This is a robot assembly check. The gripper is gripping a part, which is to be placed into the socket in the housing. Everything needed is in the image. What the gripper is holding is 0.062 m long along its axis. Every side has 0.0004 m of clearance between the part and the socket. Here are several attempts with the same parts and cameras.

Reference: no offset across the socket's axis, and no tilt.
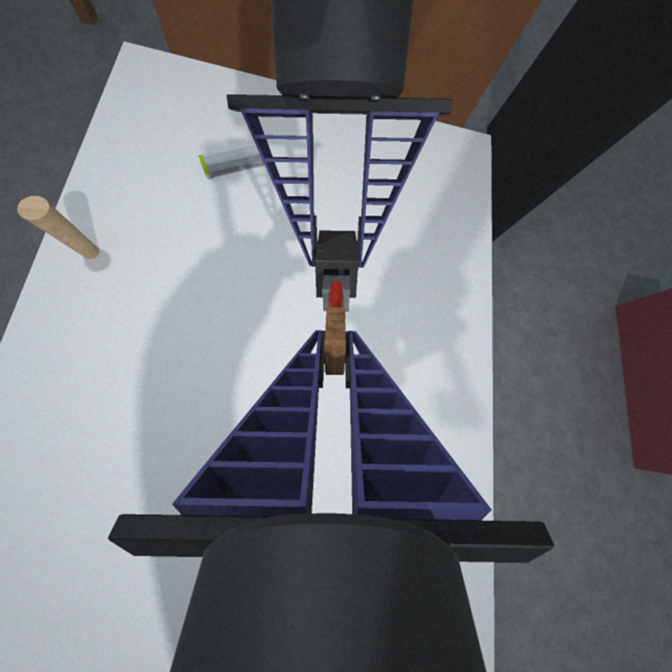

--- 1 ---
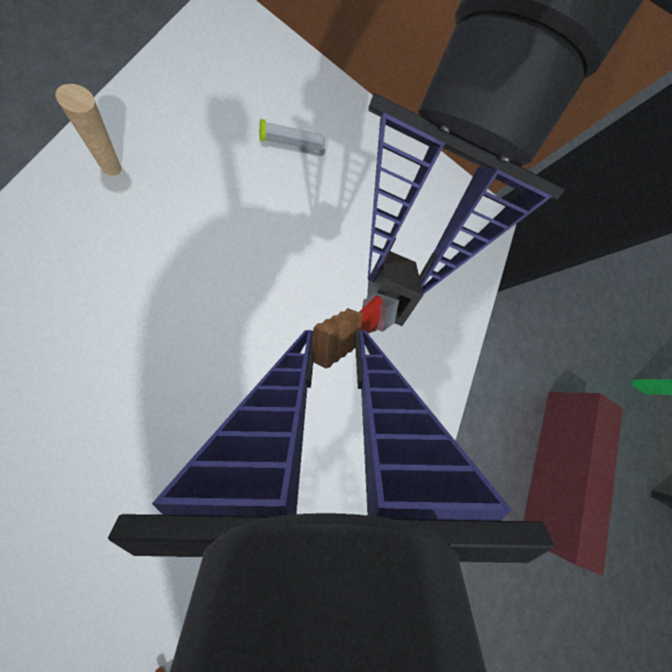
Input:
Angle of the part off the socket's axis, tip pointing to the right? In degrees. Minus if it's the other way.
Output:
27
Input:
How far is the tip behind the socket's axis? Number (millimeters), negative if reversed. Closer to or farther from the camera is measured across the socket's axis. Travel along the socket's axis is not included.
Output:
-2.7
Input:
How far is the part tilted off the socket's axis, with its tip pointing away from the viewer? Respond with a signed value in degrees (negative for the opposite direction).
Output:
16
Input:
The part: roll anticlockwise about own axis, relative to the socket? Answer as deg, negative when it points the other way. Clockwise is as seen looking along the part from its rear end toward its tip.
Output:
20
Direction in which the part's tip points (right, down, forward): [0.59, -0.36, 0.73]

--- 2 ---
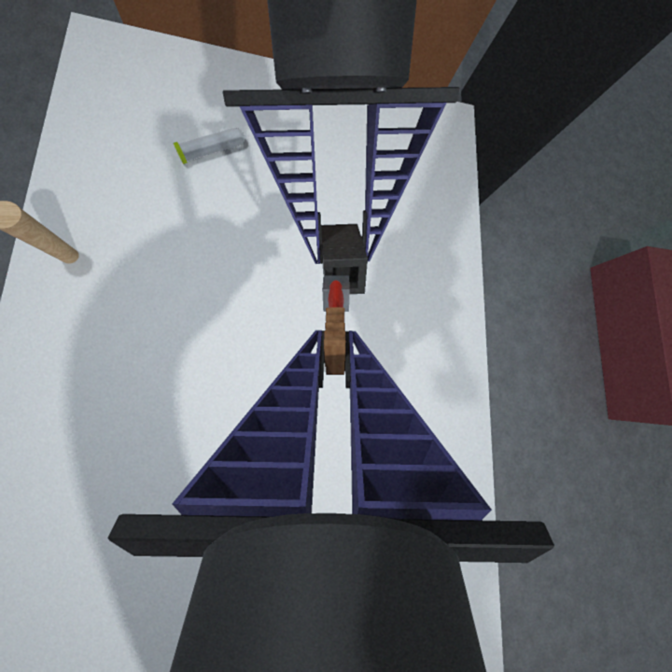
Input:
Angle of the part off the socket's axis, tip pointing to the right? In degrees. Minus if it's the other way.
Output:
5
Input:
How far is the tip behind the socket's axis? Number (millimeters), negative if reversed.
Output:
0.1
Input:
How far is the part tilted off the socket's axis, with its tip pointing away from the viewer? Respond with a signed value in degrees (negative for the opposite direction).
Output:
5
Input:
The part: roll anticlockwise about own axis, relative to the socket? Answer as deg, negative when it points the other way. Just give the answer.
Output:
0
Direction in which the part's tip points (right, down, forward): [0.01, -0.65, 0.76]

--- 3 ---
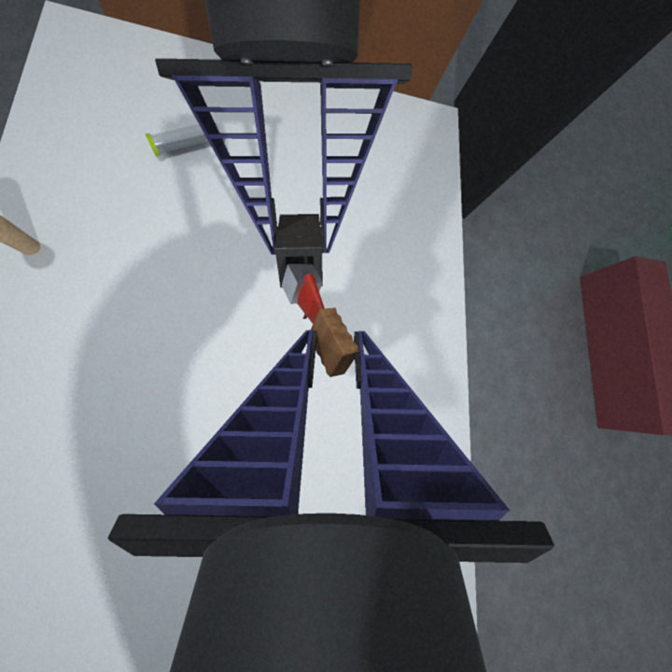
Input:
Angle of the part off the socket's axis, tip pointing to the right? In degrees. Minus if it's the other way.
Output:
-21
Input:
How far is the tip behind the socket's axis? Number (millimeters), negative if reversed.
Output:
-0.1
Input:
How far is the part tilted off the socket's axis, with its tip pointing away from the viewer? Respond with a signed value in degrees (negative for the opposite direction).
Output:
-10
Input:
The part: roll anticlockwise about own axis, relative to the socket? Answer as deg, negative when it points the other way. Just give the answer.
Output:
-18
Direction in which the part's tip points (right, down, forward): [-0.41, -0.76, 0.50]

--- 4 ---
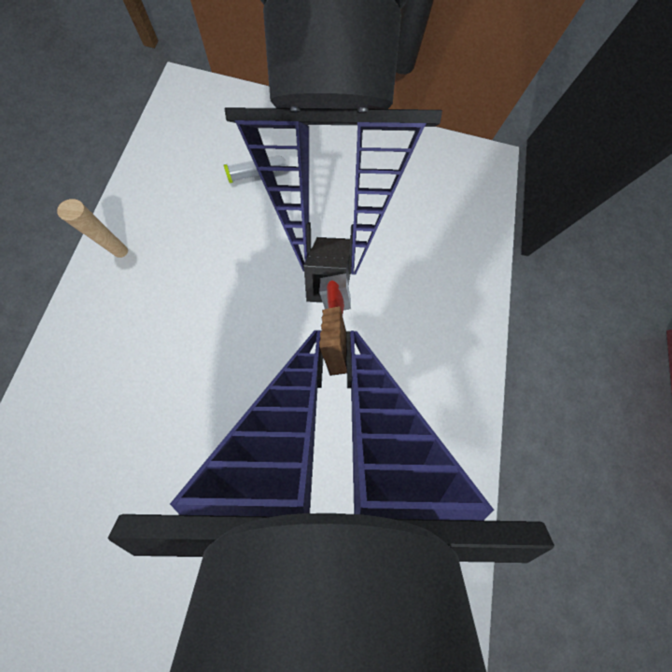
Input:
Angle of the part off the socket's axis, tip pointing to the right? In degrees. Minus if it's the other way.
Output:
-6
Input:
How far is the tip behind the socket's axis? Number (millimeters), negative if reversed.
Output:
-5.6
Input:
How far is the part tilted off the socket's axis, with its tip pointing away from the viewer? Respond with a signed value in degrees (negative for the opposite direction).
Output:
0
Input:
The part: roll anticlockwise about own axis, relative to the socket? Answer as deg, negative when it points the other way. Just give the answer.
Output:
12
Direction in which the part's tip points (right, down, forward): [0.01, -0.65, 0.76]

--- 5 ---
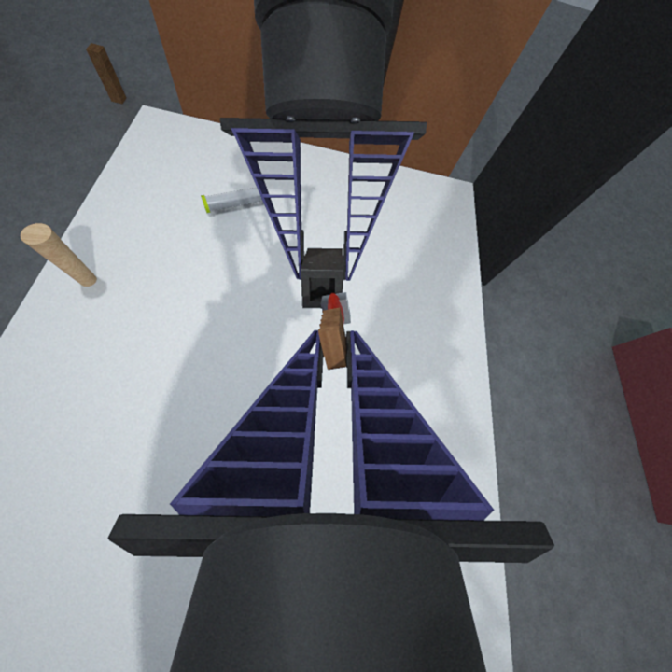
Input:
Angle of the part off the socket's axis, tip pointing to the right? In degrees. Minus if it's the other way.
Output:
2
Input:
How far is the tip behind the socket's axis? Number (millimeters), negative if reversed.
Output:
7.7
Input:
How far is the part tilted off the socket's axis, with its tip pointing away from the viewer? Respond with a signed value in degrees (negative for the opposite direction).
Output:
8
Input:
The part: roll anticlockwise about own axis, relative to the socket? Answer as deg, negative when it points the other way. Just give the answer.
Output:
12
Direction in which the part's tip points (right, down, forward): [0.03, -0.41, 0.91]

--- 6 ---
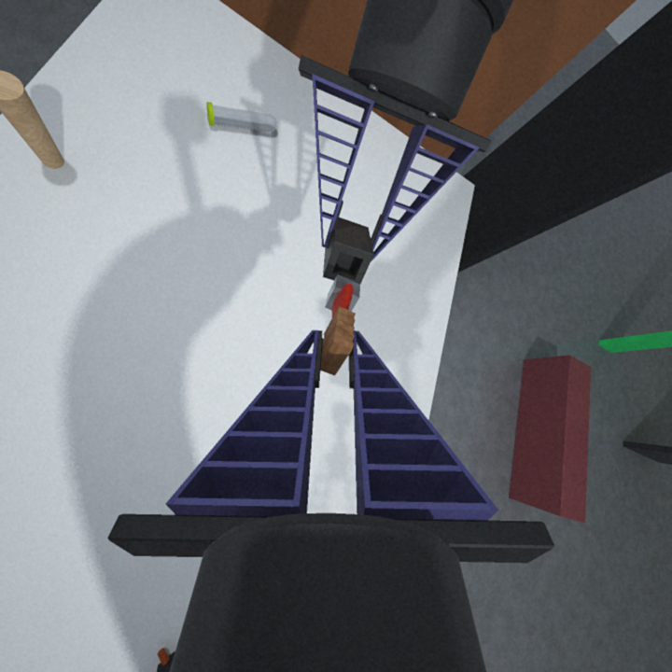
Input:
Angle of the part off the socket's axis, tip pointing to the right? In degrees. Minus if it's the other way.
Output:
4
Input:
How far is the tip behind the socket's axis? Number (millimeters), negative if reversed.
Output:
4.4
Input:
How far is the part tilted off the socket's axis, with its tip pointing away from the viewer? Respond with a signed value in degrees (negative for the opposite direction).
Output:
2
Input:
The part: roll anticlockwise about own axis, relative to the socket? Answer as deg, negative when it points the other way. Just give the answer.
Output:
-5
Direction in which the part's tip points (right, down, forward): [0.08, -0.62, 0.78]
